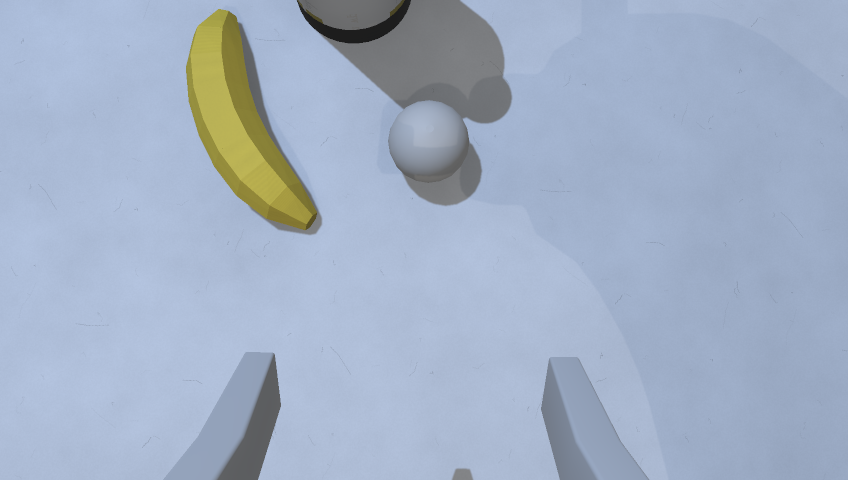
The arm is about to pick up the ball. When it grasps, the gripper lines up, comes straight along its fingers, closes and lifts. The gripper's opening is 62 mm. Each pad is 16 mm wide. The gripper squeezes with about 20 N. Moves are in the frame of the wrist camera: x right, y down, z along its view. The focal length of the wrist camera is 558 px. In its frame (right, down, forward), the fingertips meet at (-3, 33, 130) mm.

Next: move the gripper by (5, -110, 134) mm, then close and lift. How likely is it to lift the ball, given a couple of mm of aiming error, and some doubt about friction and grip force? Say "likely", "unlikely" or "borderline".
unlikely

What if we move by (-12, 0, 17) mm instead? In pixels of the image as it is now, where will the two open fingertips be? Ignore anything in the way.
(248, 364) and (485, 368)

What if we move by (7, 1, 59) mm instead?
(343, 338) and (527, 341)
